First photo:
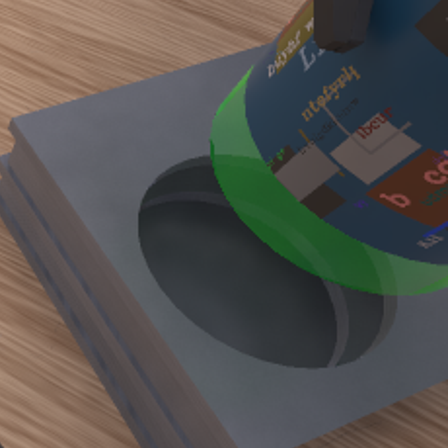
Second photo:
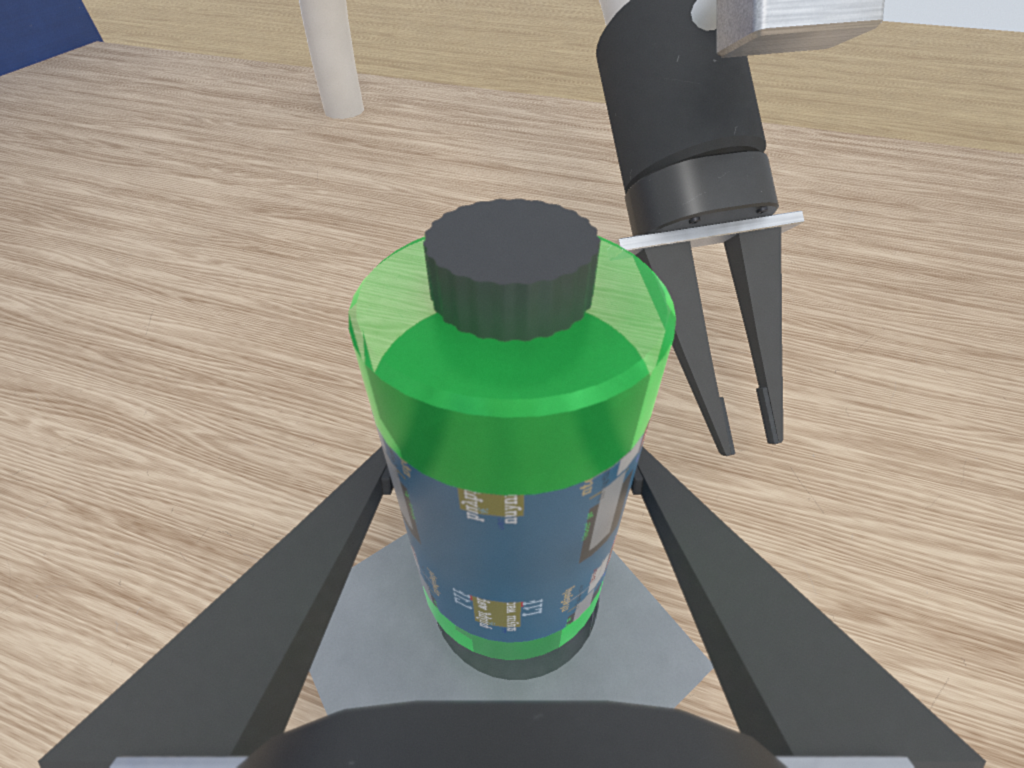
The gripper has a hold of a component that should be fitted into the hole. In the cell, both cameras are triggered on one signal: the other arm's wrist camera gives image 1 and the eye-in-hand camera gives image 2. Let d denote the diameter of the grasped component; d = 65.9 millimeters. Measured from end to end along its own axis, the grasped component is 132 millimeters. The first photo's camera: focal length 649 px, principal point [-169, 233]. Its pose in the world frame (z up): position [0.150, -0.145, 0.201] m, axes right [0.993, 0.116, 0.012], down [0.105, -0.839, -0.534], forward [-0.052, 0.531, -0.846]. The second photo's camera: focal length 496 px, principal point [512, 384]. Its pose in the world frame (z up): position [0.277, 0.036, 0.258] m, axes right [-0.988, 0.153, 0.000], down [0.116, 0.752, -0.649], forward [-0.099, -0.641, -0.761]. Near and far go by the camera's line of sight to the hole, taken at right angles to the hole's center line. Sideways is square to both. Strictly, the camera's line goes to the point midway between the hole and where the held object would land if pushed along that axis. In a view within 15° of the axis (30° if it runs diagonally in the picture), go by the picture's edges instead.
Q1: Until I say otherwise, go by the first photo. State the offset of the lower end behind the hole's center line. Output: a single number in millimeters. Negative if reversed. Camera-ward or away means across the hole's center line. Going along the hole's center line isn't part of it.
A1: 3.7
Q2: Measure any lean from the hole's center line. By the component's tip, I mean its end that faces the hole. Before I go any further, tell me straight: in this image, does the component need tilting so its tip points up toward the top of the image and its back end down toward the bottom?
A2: No
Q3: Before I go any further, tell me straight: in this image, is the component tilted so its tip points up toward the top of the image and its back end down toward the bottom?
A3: Yes
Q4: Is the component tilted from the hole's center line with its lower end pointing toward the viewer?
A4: No
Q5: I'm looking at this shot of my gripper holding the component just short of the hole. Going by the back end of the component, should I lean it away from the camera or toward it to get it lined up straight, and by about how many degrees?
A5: Away from the camera, 4.3°
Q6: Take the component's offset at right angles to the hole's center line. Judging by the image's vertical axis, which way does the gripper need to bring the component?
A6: Down
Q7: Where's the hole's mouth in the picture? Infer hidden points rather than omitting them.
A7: [263, 250]
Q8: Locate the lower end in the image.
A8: [342, 174]
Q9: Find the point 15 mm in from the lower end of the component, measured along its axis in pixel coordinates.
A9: [387, 139]
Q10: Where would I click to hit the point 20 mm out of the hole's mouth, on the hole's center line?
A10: [307, 211]
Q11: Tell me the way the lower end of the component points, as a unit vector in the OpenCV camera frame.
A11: [0.01, 0.45, 0.89]
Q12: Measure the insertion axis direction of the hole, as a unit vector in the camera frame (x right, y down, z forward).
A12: [-0.01, 0.53, 0.85]
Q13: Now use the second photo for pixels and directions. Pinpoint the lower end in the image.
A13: [512, 564]
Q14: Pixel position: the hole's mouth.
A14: [515, 584]
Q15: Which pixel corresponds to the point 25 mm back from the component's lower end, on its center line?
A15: [512, 530]
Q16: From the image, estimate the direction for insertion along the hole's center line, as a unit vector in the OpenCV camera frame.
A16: [0.00, 0.65, 0.76]
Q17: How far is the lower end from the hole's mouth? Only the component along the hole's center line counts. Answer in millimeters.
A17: 32.0 mm
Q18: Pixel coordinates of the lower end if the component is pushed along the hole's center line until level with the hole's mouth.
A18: [512, 593]
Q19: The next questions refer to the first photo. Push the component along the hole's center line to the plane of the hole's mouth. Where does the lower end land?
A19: [268, 242]
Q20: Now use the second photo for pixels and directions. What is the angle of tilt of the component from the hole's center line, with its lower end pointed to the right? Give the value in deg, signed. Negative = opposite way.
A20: 0.1
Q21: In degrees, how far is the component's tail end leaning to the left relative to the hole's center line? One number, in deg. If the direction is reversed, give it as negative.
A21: 0.1
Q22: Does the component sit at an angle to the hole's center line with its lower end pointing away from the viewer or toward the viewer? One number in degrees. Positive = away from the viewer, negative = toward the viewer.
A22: -5.4
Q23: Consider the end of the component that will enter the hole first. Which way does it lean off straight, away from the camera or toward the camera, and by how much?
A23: Toward the camera, 5.4°
